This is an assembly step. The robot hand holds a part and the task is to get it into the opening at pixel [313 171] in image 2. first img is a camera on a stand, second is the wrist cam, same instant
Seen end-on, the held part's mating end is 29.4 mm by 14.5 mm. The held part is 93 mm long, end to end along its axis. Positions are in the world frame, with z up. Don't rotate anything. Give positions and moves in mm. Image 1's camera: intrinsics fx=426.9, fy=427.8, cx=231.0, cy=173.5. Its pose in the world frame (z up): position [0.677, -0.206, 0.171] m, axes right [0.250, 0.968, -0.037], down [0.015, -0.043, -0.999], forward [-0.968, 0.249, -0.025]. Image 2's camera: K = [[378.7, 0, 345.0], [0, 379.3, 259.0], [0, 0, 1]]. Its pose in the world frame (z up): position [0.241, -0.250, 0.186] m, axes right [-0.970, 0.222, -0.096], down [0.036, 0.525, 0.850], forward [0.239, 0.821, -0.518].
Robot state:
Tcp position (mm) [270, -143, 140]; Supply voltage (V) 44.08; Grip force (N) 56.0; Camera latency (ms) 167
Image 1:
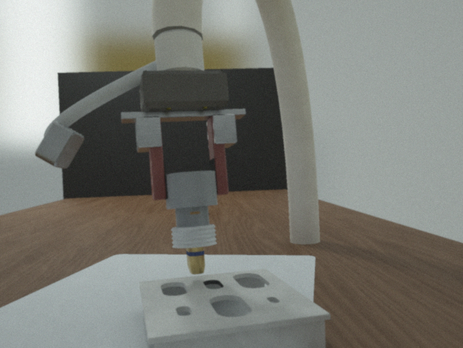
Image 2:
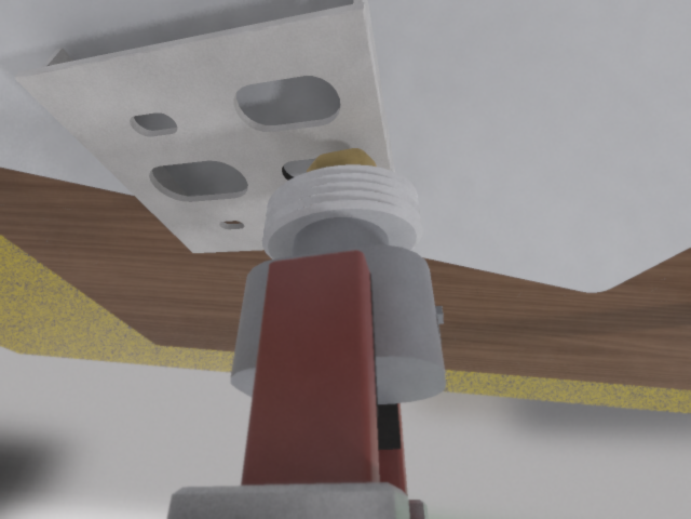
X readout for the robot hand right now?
270

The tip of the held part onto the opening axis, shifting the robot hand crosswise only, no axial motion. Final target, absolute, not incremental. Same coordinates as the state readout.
[287, -131, 140]
